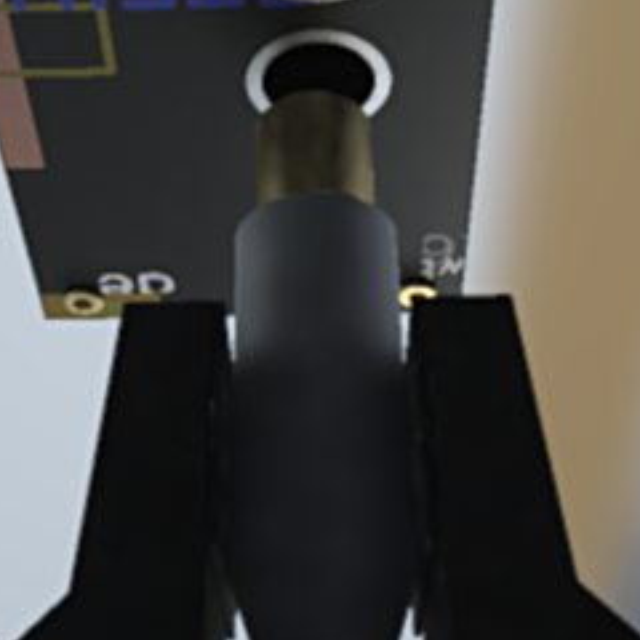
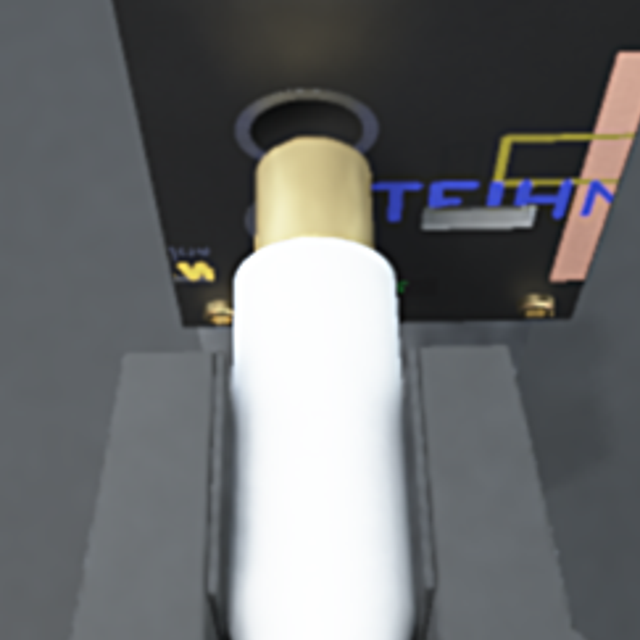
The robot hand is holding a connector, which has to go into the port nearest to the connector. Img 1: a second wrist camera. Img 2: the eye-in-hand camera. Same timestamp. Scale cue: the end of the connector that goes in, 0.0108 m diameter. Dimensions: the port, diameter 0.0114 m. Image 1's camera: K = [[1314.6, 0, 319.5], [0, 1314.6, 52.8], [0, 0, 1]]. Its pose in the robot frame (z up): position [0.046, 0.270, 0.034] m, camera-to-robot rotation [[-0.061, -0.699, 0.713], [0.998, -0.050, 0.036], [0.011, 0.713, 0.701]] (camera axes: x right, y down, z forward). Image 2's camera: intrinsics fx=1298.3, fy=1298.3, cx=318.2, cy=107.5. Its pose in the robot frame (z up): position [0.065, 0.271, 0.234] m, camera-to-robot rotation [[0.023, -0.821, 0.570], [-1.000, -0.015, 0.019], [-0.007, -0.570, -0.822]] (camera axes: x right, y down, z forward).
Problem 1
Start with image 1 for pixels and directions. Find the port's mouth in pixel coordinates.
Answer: (318, 82)
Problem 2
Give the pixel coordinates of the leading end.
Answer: (313, 114)
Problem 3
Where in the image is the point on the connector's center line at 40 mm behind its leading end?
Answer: (322, 526)
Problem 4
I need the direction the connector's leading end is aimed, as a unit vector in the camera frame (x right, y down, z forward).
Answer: [-0.02, -0.76, 0.65]
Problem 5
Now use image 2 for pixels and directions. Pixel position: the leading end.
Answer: (312, 160)
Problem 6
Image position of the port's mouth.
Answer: (306, 131)
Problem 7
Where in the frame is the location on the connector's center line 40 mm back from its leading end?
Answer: (320, 571)
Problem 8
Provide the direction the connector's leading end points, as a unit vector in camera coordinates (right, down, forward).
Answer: [-0.02, -0.77, 0.64]
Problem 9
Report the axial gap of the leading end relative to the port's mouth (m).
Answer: 0.0038 m
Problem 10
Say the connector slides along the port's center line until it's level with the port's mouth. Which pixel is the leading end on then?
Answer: (312, 128)
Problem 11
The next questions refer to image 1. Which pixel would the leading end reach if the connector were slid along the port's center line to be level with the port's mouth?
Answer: (312, 86)
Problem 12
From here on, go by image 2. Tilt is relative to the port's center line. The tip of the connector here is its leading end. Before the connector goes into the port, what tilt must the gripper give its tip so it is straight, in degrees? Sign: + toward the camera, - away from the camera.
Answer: +5°
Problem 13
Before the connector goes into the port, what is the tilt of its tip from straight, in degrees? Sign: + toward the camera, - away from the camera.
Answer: -5°
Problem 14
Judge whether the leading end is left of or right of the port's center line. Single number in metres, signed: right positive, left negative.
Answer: 0.0006
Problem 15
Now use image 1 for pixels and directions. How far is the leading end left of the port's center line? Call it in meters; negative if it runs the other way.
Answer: 0.0006
